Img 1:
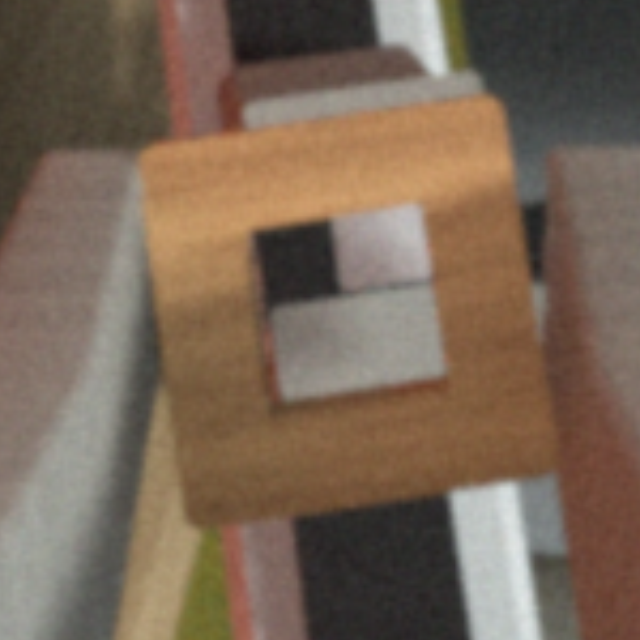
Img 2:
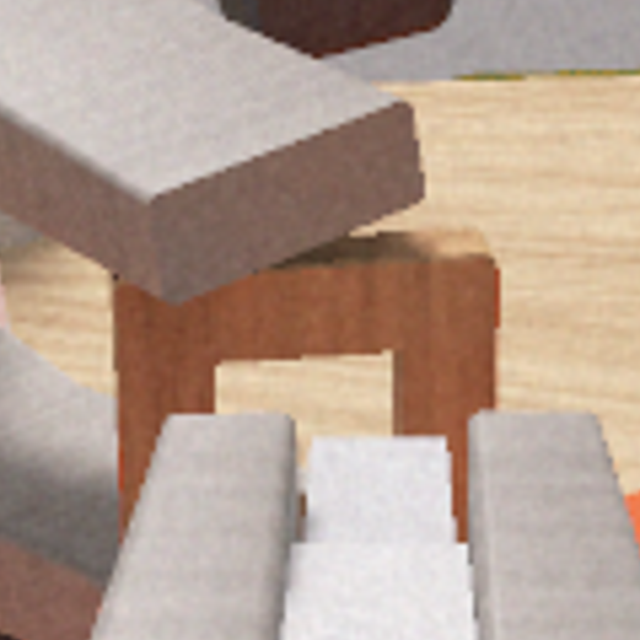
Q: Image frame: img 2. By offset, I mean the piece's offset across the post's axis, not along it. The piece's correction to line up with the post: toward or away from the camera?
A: Toward

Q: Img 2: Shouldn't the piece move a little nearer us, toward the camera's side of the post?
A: Yes

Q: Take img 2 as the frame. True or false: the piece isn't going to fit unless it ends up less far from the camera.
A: True

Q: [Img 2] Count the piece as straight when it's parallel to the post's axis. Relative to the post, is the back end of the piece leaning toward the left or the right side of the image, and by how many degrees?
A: Toward the left side, 8 degrees

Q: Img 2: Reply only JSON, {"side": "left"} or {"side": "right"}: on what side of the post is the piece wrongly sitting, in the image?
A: {"side": "left"}

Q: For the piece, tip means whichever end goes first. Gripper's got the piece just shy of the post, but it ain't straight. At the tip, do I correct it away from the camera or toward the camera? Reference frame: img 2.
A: Toward

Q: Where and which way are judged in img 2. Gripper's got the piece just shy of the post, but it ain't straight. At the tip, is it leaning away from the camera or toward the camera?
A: Away
